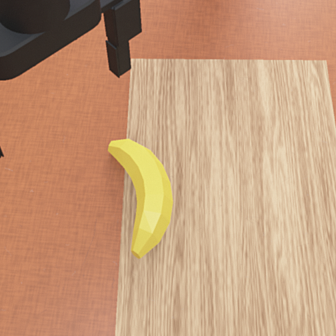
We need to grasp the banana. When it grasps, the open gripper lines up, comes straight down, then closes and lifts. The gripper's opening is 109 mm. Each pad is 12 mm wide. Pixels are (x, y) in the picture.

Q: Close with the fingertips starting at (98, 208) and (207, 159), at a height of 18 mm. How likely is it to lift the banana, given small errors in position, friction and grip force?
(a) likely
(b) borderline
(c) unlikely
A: b
